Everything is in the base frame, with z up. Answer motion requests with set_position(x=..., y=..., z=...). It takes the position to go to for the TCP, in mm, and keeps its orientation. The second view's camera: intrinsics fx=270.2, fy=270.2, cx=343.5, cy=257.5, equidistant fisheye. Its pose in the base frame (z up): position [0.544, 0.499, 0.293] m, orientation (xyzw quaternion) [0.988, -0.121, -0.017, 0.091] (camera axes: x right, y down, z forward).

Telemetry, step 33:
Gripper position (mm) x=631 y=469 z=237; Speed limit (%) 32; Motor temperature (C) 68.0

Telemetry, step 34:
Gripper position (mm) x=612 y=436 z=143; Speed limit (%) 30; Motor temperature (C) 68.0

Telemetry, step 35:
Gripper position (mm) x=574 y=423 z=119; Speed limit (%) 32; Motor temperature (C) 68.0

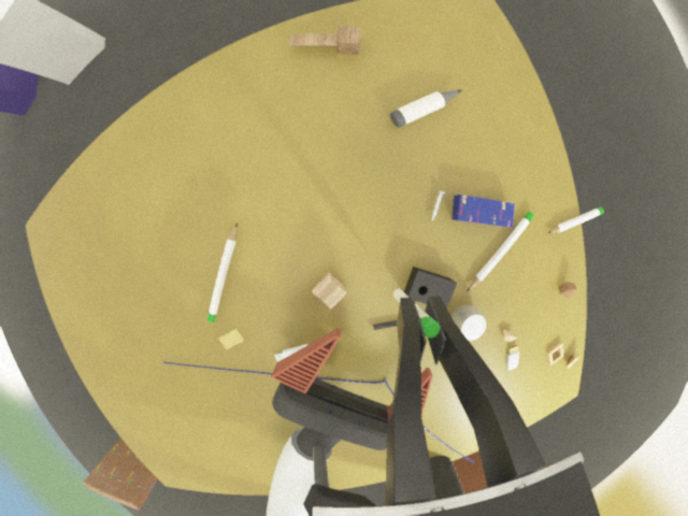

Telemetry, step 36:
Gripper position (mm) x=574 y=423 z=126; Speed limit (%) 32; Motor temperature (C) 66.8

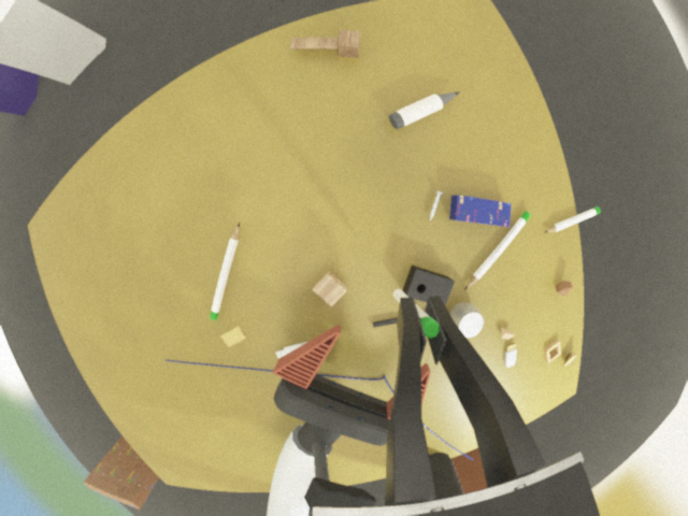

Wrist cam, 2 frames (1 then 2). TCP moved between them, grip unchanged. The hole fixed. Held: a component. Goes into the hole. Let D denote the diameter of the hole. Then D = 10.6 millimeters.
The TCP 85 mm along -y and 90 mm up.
set_position(x=574, y=338, z=216)
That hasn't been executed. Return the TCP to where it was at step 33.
set_position(x=631, y=469, z=237)
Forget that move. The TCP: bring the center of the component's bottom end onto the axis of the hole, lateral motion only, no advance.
set_position(x=604, y=414, z=126)
